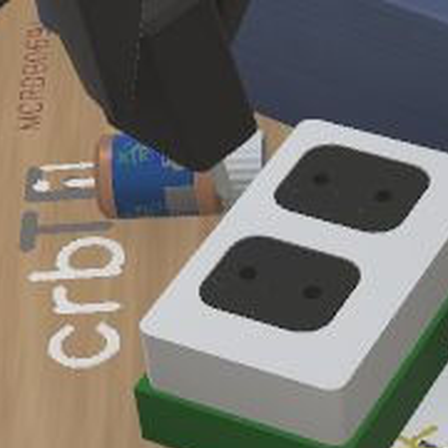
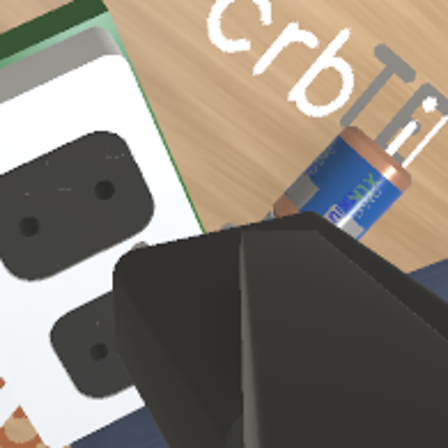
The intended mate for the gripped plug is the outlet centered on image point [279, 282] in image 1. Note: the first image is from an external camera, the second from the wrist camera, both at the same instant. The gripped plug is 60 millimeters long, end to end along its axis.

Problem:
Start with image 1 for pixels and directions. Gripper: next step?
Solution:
Swing the gripped plug's back end 11° right, pivoting on its tip. Roll it 22° counterclockwise, as seen from its back end. Shift the gripped plug 16.3 mm right and 13.1 mm to the near side. Then guide it straight in.
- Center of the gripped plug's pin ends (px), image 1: (202, 178)
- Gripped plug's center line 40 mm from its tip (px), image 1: (153, 49)
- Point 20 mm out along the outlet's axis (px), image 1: (273, 222)
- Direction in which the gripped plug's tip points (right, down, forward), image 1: [0.27, 0.63, 0.73]
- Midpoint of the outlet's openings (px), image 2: (66, 208)
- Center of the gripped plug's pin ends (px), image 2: (183, 241)
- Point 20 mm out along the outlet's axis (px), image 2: (80, 261)
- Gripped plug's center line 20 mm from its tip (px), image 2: (231, 291)
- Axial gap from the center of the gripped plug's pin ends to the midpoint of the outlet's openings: 25.9 mm
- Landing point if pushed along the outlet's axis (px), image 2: (151, 175)
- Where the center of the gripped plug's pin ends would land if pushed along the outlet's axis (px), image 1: (213, 257)
